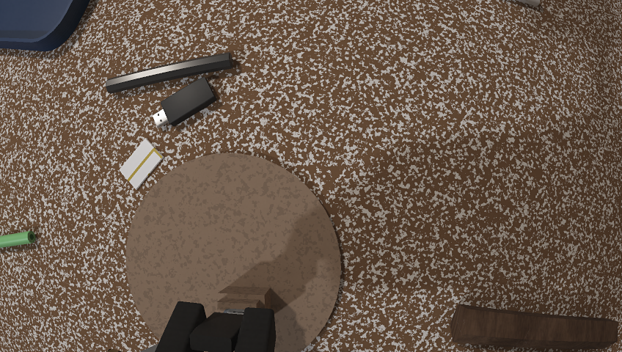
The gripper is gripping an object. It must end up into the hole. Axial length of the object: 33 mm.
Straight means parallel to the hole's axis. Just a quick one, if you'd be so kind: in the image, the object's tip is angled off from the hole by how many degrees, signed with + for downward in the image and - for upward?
-1.6°
